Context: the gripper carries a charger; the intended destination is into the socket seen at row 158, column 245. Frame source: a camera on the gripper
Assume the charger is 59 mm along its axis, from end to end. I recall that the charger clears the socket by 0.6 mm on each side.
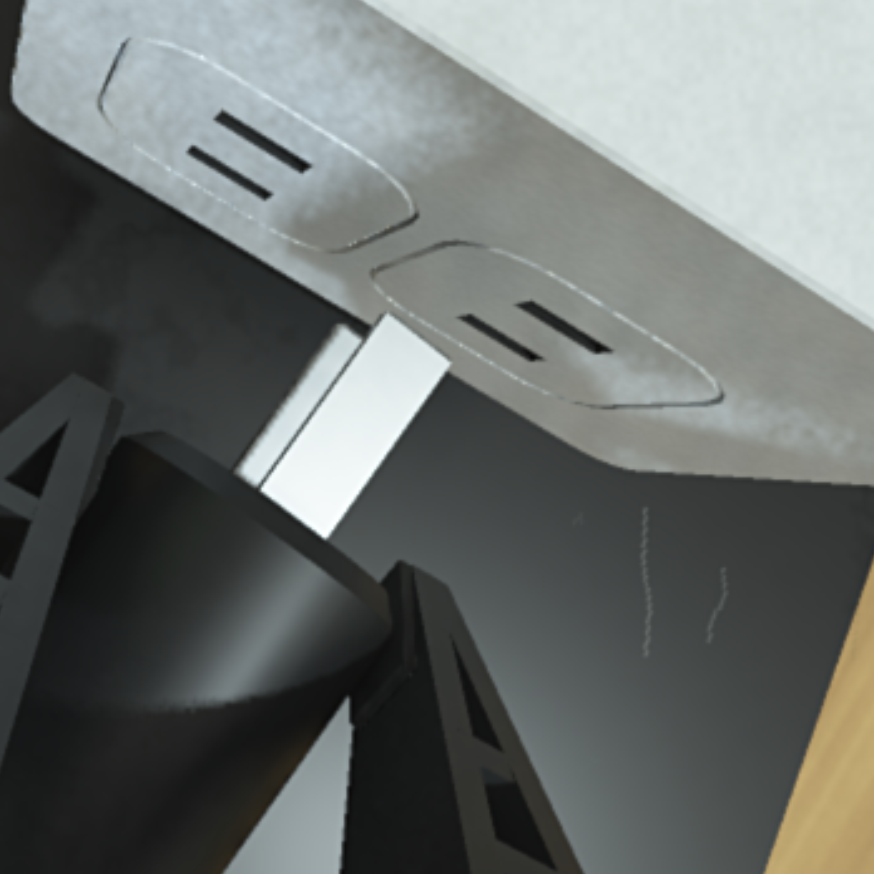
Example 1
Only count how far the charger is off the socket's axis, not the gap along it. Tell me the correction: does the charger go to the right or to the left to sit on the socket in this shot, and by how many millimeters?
To the left, 18 millimeters
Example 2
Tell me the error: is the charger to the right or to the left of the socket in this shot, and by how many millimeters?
To the right, 18 millimeters
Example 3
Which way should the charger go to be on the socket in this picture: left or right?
left
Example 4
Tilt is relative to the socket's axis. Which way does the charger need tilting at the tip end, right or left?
Left
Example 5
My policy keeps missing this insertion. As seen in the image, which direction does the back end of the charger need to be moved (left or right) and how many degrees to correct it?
Right, 7.0 degrees
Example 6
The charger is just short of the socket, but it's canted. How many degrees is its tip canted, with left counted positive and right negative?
-7.0°
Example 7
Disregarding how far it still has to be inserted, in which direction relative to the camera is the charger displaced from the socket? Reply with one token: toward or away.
toward
